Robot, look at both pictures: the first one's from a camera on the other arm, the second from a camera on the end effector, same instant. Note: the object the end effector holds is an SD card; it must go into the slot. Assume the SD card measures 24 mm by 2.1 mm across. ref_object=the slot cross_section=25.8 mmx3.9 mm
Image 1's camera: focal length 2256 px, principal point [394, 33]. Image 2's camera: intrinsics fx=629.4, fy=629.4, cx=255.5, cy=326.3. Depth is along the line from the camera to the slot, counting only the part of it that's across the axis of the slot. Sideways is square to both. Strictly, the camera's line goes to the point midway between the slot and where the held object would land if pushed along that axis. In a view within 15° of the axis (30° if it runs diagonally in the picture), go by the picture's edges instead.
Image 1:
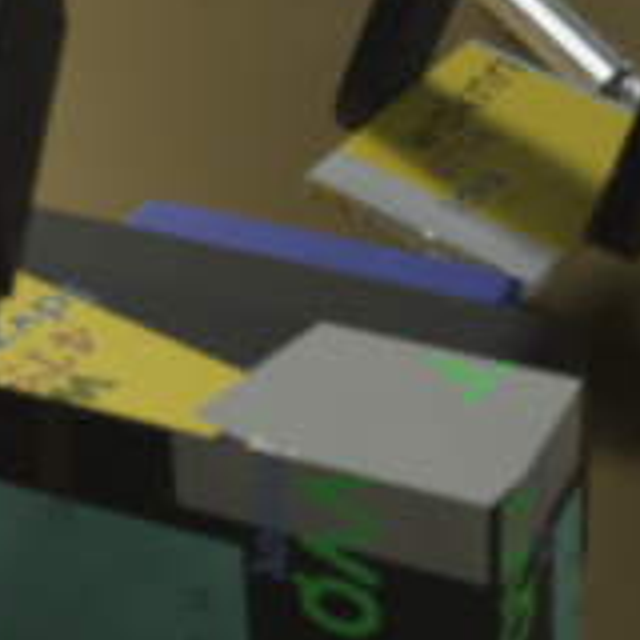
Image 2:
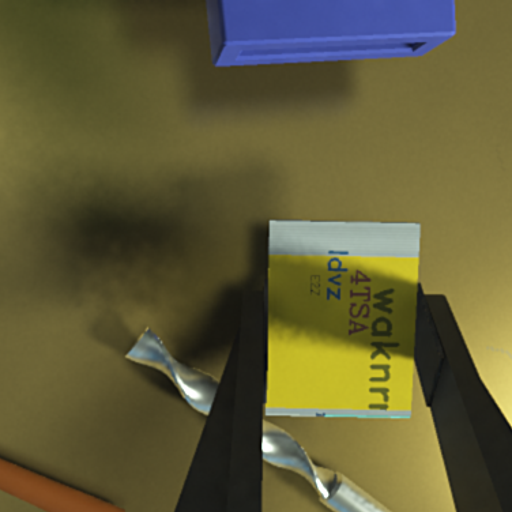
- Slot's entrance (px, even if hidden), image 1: [332, 291]
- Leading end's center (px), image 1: [415, 238]
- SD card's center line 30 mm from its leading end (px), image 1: [564, 99]
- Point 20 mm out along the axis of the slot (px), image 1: [429, 176]
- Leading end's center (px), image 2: [344, 221]
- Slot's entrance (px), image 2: [331, 51]
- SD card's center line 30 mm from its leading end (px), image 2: [337, 403]
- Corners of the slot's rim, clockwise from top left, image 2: [243, 51], [423, 43], [411, 51], [239, 59]
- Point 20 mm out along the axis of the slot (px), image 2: [342, 195]
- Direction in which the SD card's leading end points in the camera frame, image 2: [0.02, -0.99, -0.12]
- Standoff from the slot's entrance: 24 mm
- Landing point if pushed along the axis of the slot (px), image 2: [333, 67]
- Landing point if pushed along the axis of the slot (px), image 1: [301, 376]

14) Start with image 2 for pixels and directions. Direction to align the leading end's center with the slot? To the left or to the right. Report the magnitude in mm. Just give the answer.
0 mm

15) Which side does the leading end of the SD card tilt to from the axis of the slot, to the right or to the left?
Right

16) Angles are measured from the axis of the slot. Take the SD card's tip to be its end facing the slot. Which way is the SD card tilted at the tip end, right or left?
Right

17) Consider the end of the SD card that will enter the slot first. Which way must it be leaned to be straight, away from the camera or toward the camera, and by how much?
Toward the camera, 3°

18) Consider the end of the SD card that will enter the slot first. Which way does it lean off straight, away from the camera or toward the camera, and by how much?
Away from the camera, 3°

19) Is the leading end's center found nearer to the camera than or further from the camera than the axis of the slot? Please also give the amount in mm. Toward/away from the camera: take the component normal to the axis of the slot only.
Further, 9 mm

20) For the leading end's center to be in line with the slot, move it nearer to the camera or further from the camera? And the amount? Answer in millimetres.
Nearer, 9 mm

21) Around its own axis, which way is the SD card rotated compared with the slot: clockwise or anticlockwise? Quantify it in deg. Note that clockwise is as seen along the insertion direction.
Anticlockwise, 11°

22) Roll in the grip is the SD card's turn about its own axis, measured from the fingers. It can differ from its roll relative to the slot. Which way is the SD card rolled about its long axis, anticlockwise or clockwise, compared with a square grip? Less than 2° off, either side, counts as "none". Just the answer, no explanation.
none
